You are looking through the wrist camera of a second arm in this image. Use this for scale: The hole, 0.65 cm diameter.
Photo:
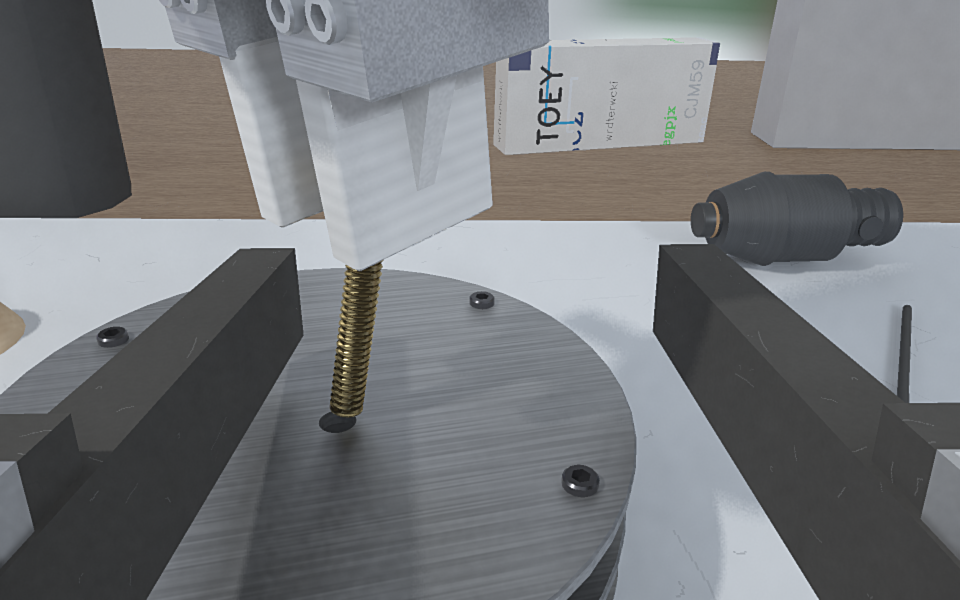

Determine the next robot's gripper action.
Swing the held bolt's tail end 9.8° left and 2.7° toward the camera, pivoting on its tip. Move the held bolt 2 mm left. Then slide it straight in.

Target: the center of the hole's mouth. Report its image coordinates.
(337, 421)

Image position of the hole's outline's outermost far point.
(336, 410)

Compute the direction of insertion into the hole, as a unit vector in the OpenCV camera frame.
[-0.03, 0.88, 0.47]

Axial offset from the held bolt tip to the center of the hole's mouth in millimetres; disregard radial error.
2 mm

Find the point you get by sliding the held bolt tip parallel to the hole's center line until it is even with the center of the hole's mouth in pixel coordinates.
(346, 420)
